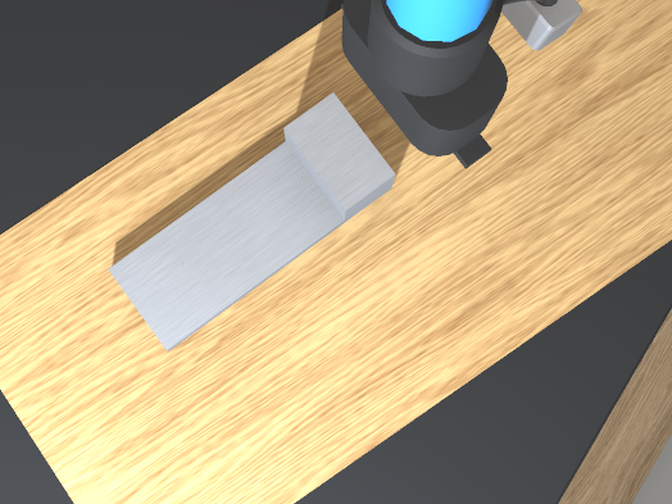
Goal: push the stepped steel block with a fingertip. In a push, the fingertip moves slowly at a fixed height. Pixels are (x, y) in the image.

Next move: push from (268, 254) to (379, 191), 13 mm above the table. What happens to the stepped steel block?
It slides, and turns counterclockwise by about 10° (seen from above).
